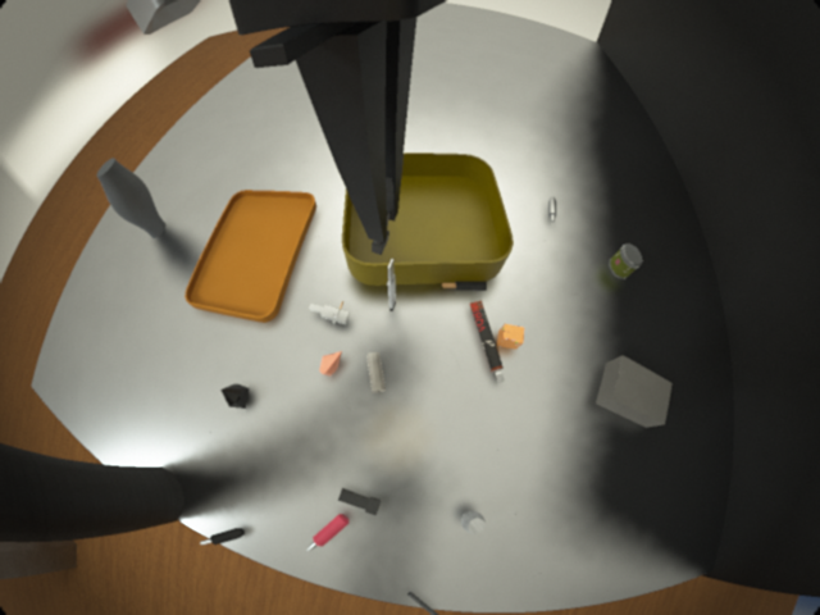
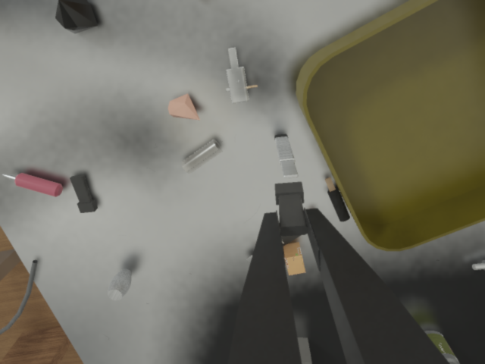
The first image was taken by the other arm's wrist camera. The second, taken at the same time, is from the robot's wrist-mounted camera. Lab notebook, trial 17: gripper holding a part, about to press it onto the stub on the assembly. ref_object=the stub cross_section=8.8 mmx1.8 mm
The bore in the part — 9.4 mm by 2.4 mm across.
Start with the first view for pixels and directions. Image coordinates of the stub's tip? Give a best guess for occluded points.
(390, 263)

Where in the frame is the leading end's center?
(380, 245)

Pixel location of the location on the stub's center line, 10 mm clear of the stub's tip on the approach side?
(390, 256)

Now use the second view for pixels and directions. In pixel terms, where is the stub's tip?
(291, 176)

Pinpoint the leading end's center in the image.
(288, 188)

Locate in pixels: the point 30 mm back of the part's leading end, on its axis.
(292, 223)

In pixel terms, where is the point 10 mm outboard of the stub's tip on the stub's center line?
(292, 183)

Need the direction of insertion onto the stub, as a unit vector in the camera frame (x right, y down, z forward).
[0.04, -0.42, 0.91]

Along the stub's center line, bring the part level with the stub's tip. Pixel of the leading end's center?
(284, 168)

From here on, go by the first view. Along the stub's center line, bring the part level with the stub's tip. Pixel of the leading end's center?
(381, 265)

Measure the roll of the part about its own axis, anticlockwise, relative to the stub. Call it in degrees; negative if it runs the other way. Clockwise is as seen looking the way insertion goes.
0

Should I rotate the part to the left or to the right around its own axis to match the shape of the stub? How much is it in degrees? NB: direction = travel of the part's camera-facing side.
0 deg

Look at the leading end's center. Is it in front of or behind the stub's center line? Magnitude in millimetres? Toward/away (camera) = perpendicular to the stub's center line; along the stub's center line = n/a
in front, 1.2 mm

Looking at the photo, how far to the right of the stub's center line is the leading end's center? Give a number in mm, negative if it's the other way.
-6.8

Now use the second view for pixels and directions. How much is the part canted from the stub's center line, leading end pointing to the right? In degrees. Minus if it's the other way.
3

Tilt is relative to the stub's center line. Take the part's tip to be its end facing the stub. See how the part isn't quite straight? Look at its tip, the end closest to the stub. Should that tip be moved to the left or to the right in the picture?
Left
